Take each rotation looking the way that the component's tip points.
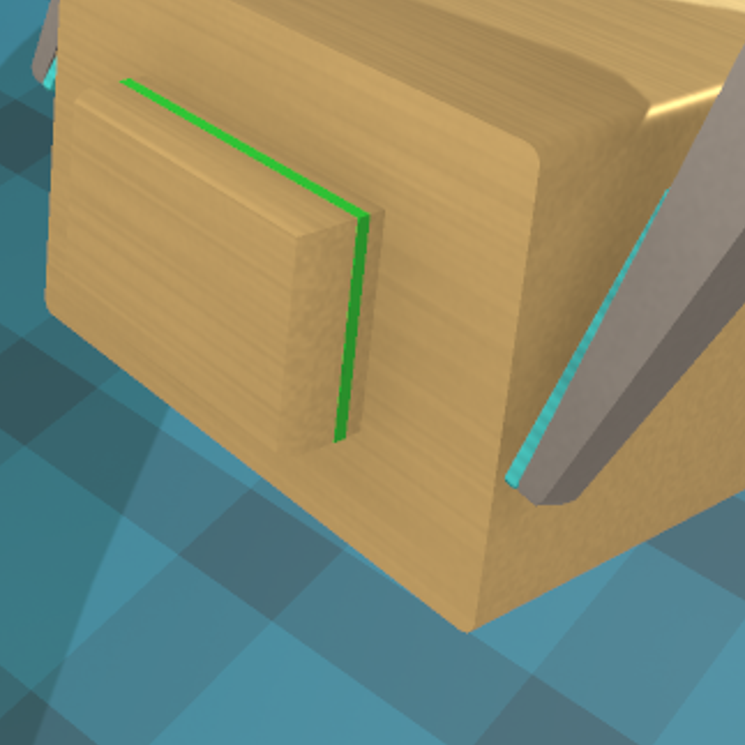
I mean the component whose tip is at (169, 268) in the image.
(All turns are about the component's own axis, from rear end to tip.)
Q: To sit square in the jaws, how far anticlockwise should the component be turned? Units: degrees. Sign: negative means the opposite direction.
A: 8
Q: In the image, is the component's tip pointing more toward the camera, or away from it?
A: Toward
